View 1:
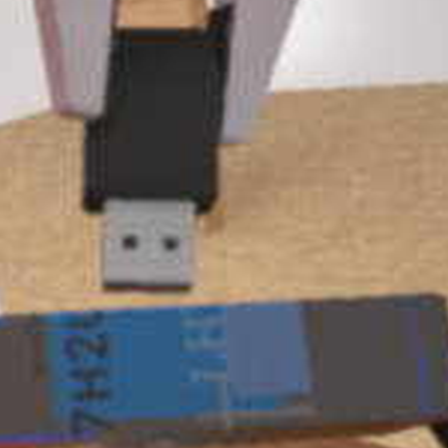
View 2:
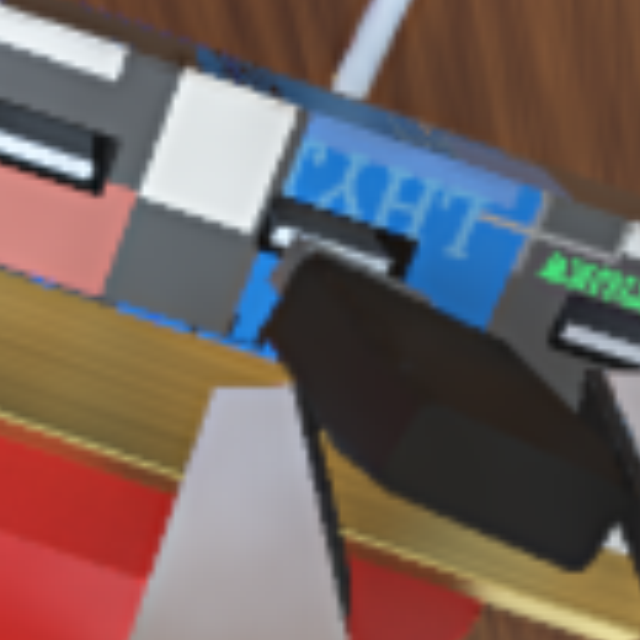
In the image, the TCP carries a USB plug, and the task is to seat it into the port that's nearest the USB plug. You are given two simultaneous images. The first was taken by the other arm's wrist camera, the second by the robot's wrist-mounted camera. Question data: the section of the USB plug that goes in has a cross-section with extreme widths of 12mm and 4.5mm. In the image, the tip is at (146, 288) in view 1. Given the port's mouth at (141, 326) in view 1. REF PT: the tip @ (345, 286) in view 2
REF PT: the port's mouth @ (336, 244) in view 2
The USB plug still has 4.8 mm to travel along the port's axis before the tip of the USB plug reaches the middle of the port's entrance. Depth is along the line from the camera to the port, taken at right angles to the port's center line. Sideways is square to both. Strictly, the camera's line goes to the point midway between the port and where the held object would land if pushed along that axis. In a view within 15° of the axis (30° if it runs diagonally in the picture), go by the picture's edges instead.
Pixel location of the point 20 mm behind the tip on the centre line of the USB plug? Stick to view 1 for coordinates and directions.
(148, 153)
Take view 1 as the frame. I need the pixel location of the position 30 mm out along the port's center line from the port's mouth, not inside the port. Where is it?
(117, 124)
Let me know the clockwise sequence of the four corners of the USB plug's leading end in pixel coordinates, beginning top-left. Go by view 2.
(294, 230), (424, 292), (395, 341), (265, 280)
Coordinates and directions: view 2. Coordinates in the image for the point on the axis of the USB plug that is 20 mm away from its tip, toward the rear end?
(419, 380)
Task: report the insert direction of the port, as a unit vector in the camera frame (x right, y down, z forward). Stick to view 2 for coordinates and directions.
[0.03, -0.36, 0.93]
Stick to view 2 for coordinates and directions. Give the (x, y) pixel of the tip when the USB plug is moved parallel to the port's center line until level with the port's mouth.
(337, 269)
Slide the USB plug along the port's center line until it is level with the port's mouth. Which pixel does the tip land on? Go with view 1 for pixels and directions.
(151, 322)
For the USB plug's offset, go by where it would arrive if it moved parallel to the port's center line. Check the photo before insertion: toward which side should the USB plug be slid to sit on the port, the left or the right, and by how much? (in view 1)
The left, 1.4 mm
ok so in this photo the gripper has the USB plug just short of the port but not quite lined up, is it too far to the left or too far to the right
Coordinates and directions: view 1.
too far to the right
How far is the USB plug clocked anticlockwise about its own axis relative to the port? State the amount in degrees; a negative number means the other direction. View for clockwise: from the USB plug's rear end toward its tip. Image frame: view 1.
-8
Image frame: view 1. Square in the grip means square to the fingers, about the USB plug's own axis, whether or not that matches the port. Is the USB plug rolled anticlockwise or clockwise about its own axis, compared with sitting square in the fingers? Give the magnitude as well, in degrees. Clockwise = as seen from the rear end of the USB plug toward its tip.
29 deg clockwise
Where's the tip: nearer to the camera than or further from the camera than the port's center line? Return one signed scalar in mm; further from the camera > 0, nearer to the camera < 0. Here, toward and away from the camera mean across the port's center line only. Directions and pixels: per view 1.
-1.6
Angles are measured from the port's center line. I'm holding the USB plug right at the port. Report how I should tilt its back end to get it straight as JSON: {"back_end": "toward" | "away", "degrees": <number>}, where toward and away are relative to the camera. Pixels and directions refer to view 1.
{"back_end": "toward", "degrees": 3}
